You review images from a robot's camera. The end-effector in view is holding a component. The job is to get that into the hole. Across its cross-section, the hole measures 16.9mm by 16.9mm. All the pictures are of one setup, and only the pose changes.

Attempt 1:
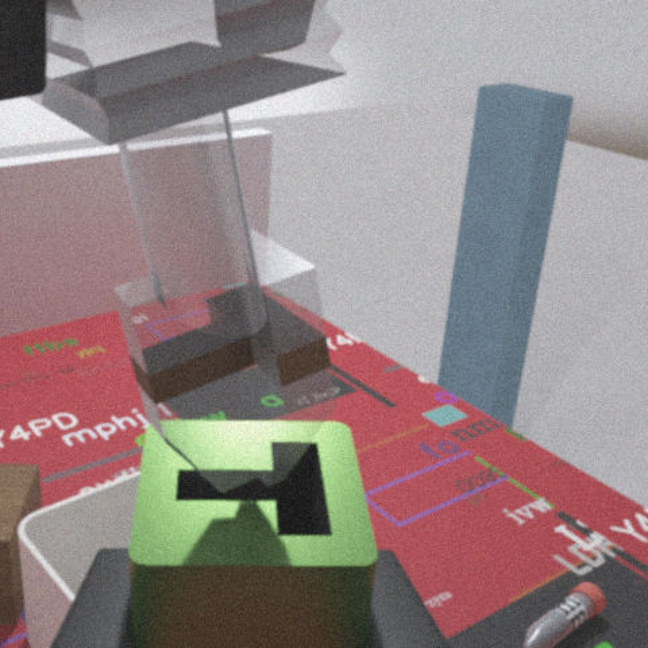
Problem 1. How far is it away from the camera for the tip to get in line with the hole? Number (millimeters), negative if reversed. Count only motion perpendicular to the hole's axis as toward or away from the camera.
+1.7
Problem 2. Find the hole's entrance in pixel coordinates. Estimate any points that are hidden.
[250, 484]
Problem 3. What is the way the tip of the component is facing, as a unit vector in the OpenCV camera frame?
[0.18, 0.88, 0.45]

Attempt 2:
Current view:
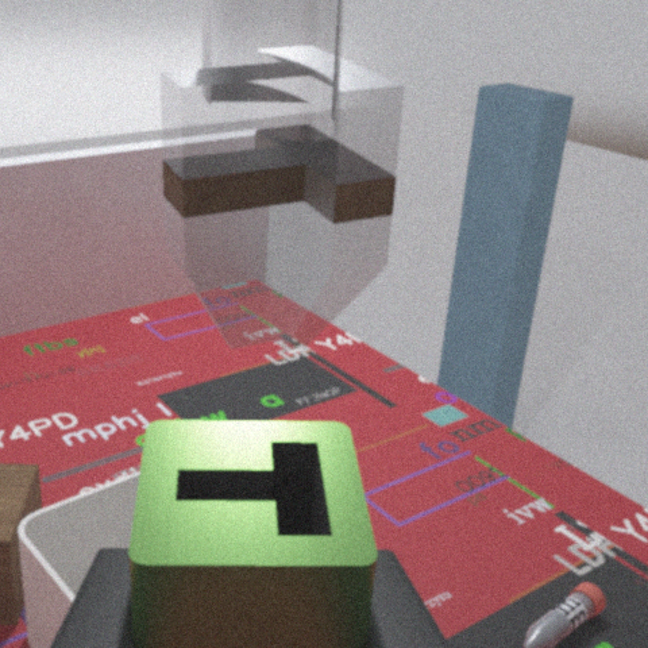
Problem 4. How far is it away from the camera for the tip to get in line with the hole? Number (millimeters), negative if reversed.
+5.2
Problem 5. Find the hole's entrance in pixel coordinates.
[250, 484]
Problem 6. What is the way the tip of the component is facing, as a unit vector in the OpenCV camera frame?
[0.00, 0.88, 0.47]

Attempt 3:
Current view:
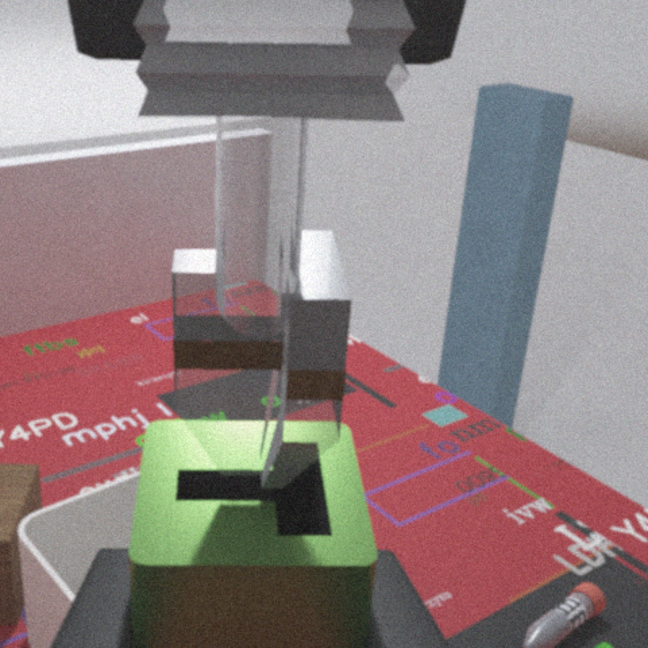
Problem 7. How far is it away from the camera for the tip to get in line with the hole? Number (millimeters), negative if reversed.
0.0
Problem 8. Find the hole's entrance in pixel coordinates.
[250, 484]
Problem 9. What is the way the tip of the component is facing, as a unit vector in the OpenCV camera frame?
[-0.02, 0.89, 0.46]

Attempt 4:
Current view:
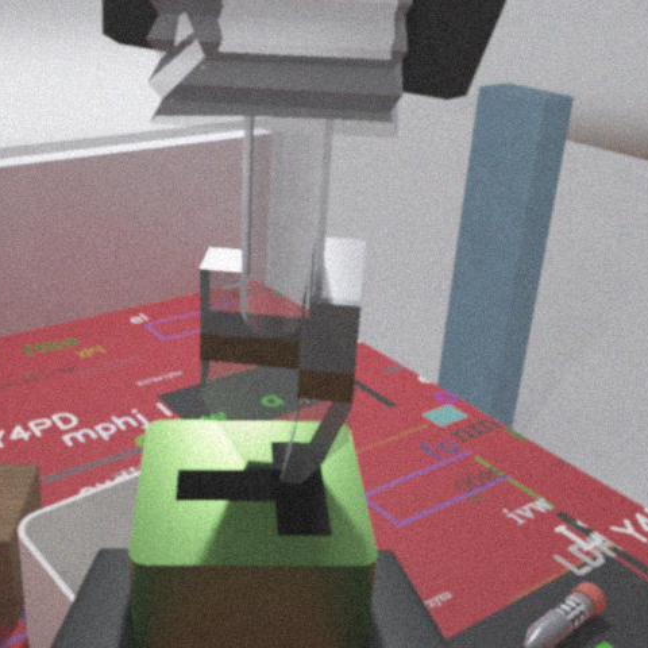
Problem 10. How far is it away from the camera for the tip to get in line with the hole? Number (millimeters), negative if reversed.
-3.9
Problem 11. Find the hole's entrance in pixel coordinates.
[250, 484]
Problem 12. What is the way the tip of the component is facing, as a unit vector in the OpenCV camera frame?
[-0.02, 0.89, 0.46]

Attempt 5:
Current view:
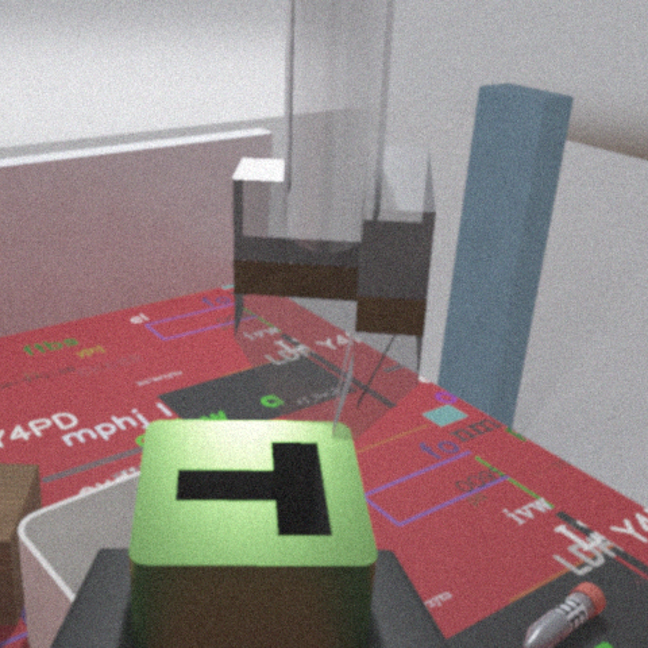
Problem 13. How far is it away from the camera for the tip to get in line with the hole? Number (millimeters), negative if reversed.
+6.3
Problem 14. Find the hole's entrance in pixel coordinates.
[250, 484]
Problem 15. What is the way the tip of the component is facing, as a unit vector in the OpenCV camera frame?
[0.01, 0.88, 0.47]

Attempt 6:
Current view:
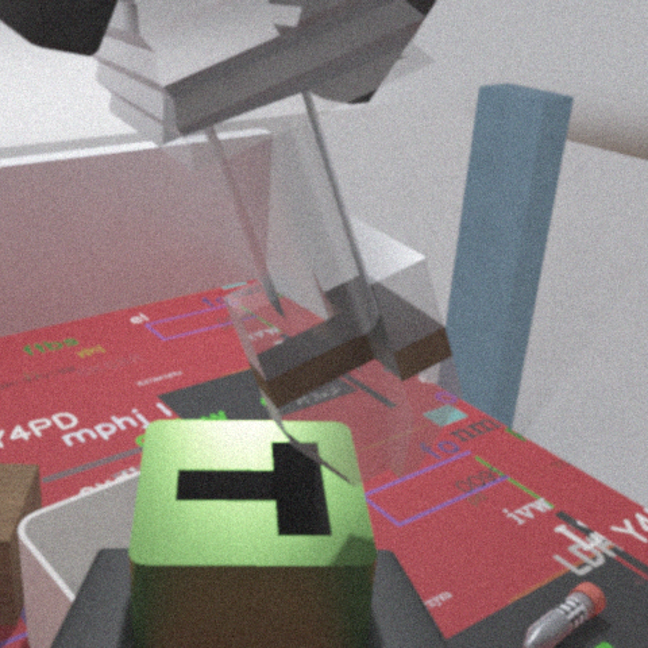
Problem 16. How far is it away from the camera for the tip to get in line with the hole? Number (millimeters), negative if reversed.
+0.4
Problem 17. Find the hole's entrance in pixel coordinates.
[250, 484]
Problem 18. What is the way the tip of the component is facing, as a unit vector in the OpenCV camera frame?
[0.33, 0.83, 0.44]

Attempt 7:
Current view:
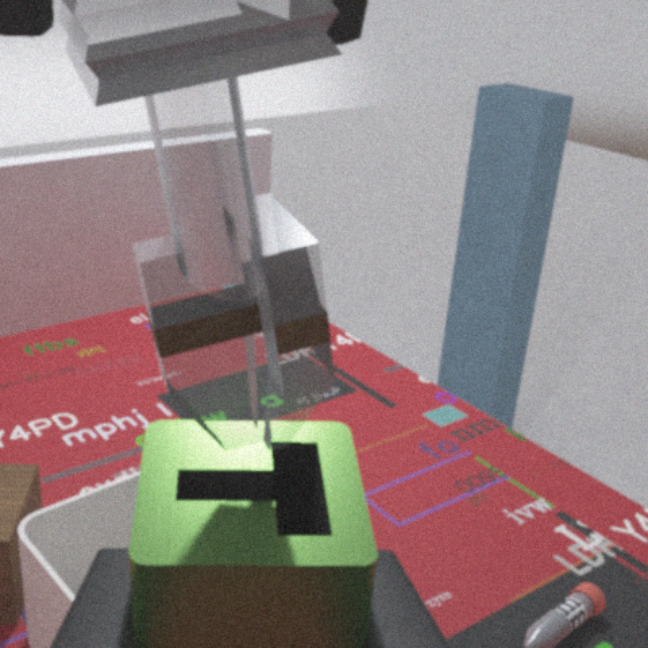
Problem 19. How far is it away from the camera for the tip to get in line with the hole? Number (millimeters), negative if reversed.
-3.3
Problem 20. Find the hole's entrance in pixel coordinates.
[250, 484]
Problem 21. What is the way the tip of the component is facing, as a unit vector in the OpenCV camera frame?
[0.15, 0.88, 0.45]

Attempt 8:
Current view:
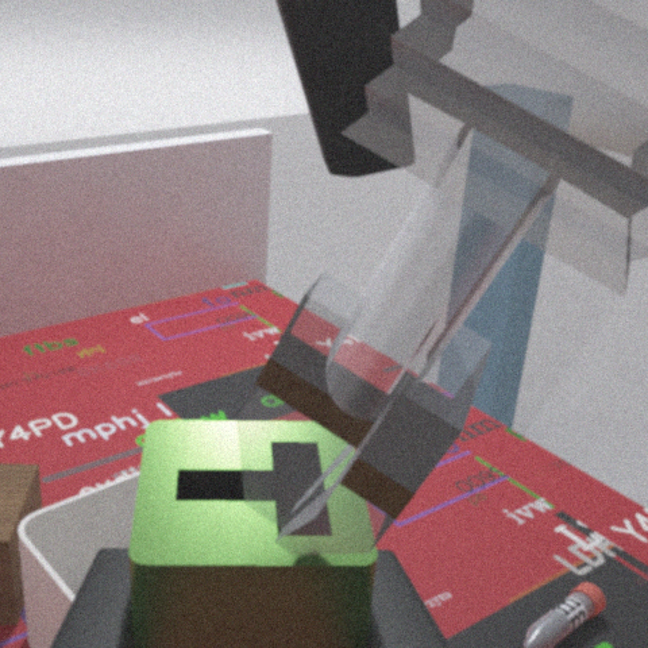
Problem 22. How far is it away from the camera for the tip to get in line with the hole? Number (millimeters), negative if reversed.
+8.9
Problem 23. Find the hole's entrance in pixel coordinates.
[250, 484]
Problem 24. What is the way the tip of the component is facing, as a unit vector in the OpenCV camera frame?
[-0.38, 0.76, 0.53]
